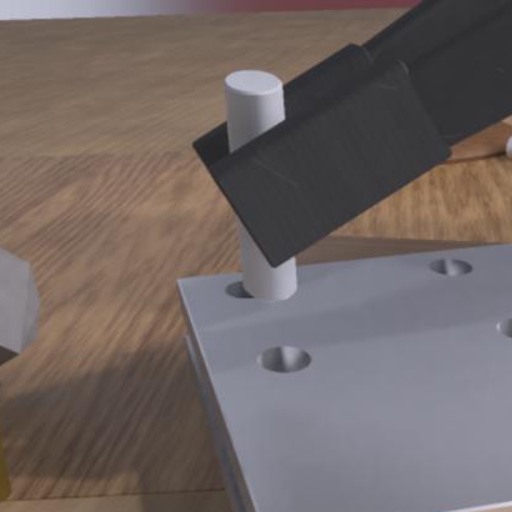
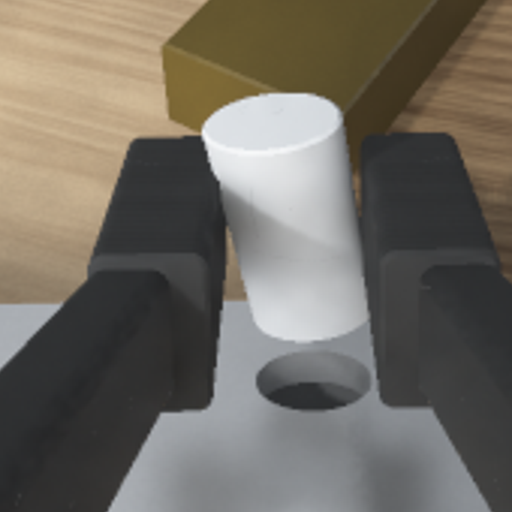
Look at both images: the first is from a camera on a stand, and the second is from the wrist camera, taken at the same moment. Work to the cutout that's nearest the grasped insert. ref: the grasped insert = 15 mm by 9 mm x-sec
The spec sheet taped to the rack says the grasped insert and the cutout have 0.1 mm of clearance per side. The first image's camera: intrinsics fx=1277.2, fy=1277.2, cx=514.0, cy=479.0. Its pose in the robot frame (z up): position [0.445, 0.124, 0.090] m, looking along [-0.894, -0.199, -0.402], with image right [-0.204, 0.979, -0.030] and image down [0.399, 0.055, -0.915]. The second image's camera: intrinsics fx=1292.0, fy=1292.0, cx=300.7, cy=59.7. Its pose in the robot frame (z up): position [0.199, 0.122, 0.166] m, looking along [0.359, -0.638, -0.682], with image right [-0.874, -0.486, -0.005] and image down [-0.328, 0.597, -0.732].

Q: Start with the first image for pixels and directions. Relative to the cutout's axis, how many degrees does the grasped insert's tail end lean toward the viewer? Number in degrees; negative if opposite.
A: 8
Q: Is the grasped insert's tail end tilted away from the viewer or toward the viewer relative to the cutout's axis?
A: Toward
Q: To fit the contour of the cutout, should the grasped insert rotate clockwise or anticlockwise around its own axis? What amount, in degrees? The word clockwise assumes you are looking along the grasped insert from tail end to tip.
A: 0°
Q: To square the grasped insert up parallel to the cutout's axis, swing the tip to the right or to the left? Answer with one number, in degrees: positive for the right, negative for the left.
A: 1
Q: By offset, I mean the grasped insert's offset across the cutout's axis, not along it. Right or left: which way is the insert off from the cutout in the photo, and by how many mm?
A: Left, 1.1 mm
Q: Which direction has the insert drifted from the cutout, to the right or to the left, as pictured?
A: It has drifted to the left.
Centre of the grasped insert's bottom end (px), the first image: [270, 285]
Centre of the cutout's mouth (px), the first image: [284, 359]
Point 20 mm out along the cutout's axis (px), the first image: [272, 246]
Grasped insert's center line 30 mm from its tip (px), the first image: [254, 109]
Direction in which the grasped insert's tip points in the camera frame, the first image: [-0.02, 0.86, 0.51]
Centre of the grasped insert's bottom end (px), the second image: [313, 312]
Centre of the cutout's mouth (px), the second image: [313, 380]
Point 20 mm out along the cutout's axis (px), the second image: [314, 286]
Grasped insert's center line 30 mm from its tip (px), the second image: [277, 149]
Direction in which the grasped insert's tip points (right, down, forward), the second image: [0.14, 0.72, 0.68]
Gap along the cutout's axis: 0.0133 m
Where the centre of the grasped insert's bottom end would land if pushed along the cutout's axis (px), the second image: [313, 373]
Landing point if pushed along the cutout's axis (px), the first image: [278, 360]
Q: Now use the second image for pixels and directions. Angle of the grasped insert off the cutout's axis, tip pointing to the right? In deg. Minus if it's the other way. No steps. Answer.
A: 8
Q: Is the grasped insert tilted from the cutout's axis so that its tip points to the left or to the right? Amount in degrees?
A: Right, 8°
